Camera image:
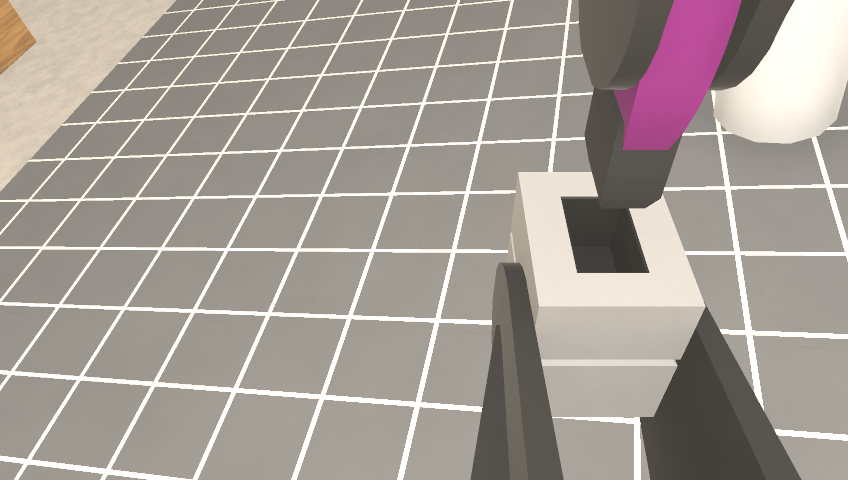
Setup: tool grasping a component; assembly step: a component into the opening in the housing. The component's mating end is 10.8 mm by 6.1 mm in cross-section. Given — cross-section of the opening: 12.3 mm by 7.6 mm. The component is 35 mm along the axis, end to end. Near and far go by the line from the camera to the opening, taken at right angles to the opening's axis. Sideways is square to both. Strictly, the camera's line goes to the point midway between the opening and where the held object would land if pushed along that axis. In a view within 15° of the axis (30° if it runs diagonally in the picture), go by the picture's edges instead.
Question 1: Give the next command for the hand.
It's lined up and straight, so push it straight in.
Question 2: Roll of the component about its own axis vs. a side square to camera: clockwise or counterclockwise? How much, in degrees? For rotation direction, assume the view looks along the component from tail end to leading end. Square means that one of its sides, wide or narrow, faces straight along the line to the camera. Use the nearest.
counterclockwise, 19.9°
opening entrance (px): [602, 232]
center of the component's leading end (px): [615, 183]
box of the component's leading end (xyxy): [588, 159, 644, 208]
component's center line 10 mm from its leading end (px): [636, 106]
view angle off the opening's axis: 47.3°
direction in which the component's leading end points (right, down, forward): [0.00, 0.70, 0.71]
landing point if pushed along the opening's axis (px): [602, 231]
